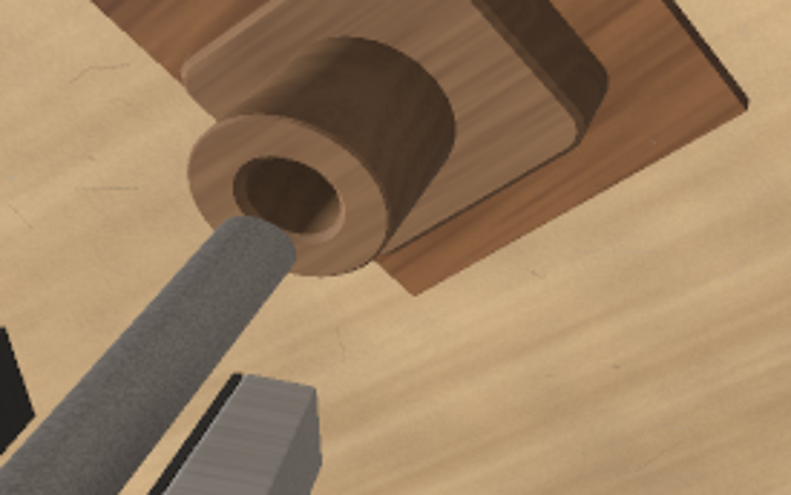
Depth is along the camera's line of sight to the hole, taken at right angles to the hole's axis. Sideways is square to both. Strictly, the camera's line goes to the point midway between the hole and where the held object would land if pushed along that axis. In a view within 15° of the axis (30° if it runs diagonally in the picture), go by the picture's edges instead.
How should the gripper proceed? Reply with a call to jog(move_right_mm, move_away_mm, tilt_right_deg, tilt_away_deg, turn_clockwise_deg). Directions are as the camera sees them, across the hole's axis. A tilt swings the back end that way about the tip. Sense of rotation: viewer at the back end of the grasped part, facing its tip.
jog(-0.6, -1.0, -2, -3, 0)
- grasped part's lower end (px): (257, 245)
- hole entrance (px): (289, 201)
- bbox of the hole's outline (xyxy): [241, 162, 336, 238]
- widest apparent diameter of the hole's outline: 101 px
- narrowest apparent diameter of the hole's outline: 69 px
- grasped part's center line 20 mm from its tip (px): (147, 378)
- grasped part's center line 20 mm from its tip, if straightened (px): (145, 370)
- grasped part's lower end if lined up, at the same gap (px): (256, 237)
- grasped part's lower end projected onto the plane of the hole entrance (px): (289, 209)
